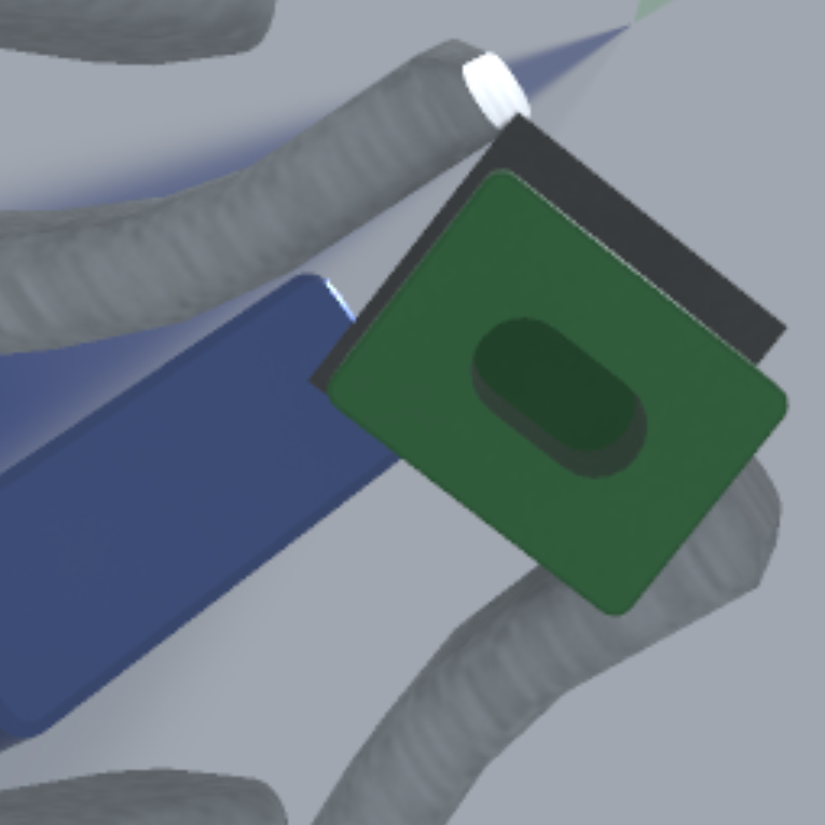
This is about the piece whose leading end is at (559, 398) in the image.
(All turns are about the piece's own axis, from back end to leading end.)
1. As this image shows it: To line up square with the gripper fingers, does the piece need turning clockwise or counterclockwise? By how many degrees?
Clockwise, 18.9°
